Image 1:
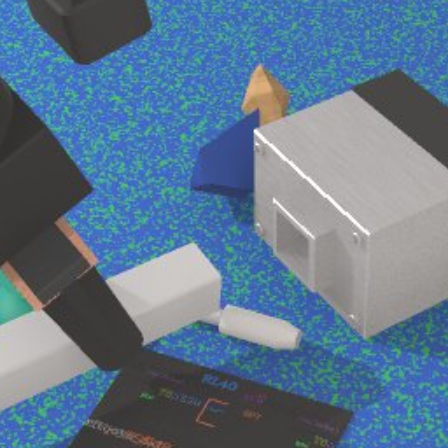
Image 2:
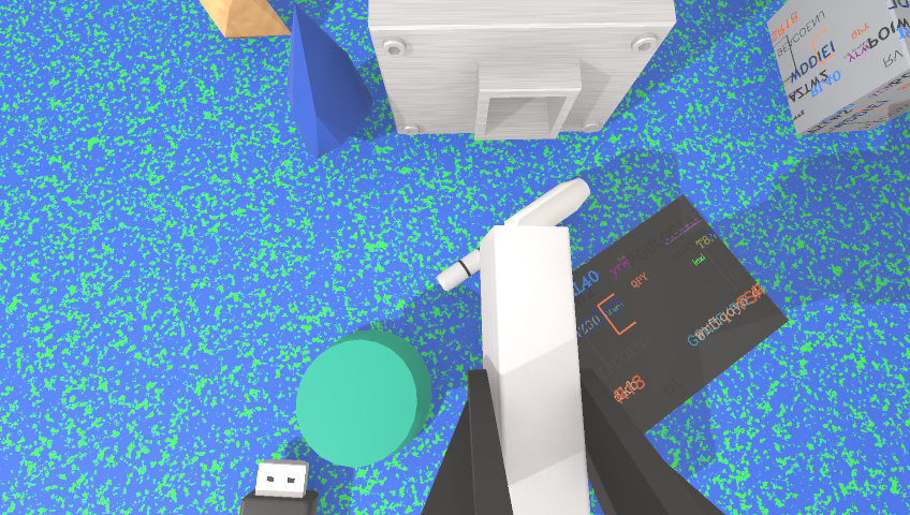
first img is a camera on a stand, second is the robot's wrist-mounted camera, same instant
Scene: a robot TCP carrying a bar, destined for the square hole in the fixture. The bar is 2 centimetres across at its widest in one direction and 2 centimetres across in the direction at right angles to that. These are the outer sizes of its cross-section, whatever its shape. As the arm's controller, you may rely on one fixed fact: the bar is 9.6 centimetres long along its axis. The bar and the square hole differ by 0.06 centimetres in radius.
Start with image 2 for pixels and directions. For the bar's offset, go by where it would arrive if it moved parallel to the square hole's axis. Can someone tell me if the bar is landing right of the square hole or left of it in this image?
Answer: It's landing left of it.
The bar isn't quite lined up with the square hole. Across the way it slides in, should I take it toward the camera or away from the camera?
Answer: away
